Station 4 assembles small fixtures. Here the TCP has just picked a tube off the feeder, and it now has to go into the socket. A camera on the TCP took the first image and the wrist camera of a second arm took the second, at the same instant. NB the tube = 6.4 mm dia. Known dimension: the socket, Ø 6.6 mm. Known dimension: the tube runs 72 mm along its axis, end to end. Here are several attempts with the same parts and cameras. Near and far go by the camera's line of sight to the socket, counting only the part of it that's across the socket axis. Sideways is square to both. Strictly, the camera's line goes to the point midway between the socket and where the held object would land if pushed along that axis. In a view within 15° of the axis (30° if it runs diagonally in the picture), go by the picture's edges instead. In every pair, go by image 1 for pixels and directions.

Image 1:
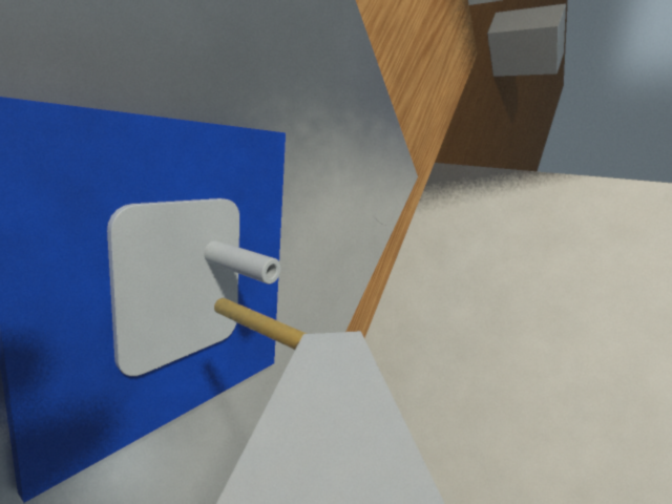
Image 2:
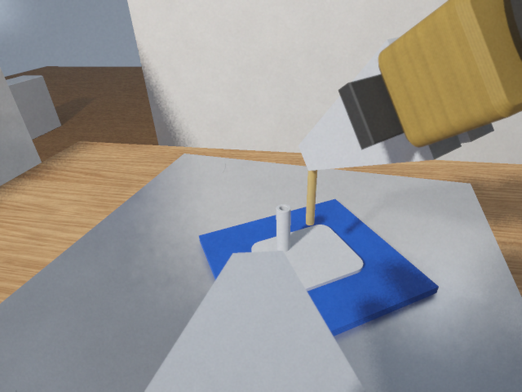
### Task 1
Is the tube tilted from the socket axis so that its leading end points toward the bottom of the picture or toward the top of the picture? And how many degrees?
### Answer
0 deg
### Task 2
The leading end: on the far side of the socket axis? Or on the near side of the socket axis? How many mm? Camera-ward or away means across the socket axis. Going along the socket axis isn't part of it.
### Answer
Near side, 25 mm
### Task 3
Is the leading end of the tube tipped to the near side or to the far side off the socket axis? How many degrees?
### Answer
Far side, 4 deg
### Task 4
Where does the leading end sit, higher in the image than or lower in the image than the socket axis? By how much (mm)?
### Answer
Lower, 21 mm
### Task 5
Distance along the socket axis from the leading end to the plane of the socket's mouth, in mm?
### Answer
4 mm

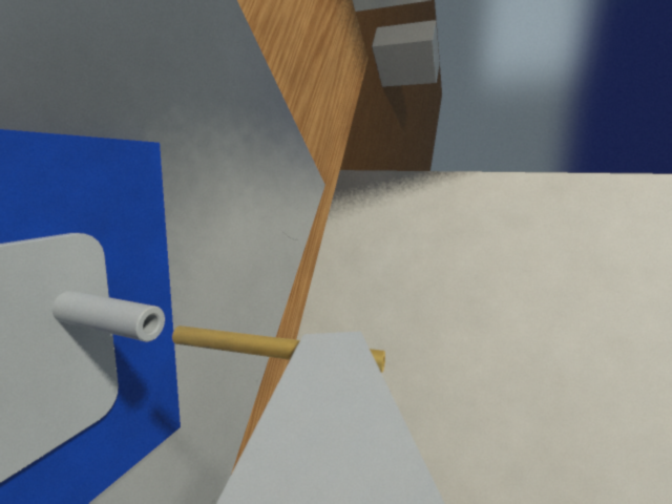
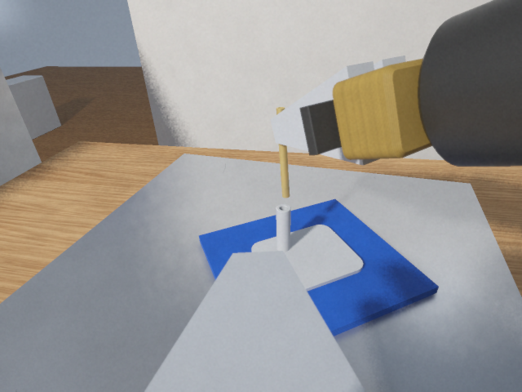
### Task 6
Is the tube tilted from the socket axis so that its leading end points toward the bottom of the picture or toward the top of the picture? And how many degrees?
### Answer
Down, 4 deg
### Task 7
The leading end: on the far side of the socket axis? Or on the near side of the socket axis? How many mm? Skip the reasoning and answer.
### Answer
Far side, 5 mm
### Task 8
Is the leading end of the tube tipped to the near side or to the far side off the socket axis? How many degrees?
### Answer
Near side, 4 deg
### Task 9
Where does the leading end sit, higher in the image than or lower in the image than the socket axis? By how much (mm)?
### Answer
Lower, 2 mm
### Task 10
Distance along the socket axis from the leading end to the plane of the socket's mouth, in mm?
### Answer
8 mm

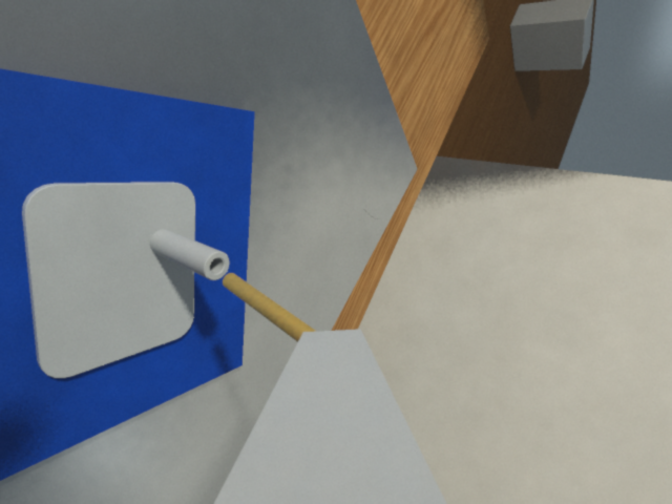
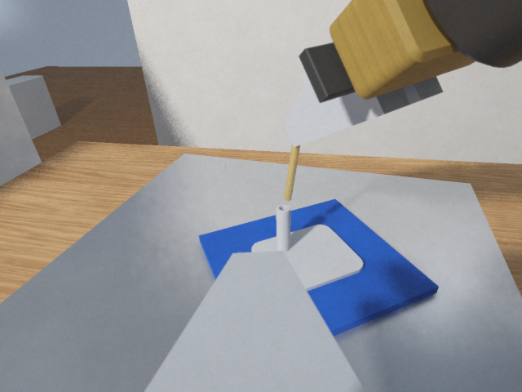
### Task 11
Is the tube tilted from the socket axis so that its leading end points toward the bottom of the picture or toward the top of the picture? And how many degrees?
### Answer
Up, 7 deg
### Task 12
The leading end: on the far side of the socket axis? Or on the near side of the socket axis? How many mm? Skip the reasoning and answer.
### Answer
Far side, 3 mm
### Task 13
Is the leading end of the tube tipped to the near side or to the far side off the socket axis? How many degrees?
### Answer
Far side, 1 deg
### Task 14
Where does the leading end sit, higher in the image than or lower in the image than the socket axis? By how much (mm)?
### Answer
Lower, 3 mm
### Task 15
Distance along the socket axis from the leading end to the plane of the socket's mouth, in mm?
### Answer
7 mm

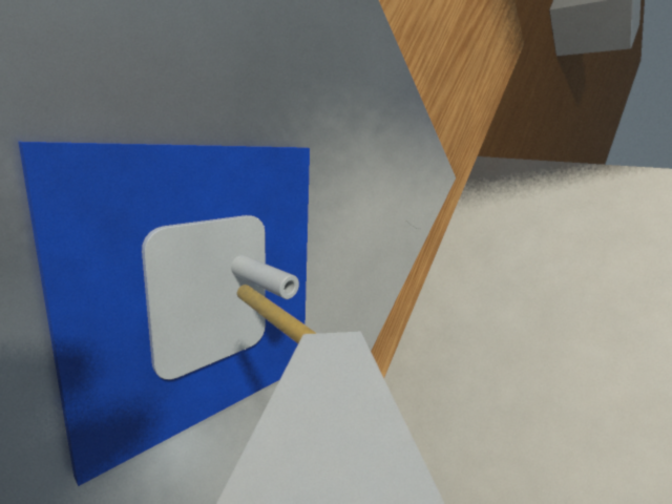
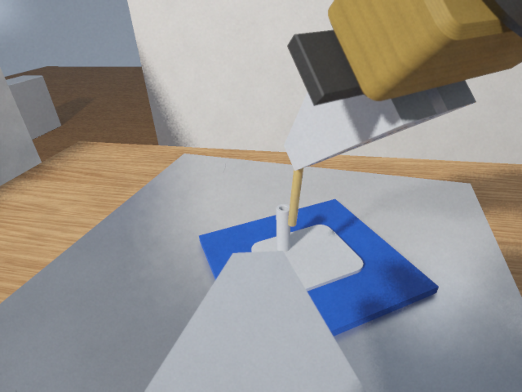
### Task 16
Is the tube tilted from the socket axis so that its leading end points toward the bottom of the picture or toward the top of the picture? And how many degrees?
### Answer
Up, 5 deg
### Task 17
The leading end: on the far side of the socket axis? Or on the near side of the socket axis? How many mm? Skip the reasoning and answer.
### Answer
Near side, 31 mm
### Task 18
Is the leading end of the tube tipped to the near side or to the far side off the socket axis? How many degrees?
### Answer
Far side, 5 deg
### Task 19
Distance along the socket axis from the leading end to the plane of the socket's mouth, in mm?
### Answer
7 mm
